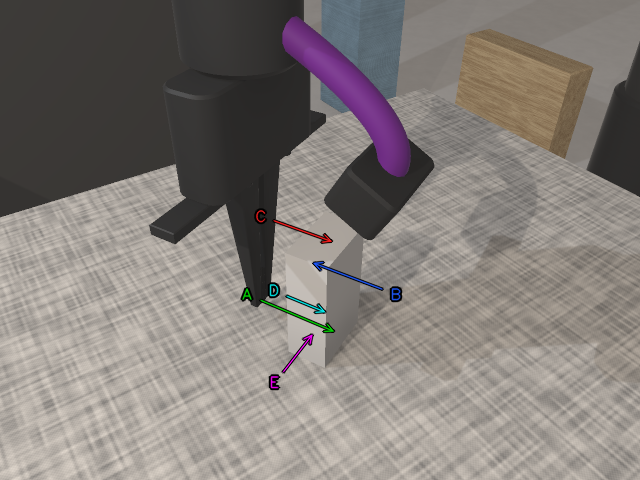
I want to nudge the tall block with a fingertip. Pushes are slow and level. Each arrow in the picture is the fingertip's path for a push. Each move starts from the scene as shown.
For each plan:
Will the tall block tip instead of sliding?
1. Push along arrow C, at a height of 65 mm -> Yes.
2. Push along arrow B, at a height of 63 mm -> Yes.
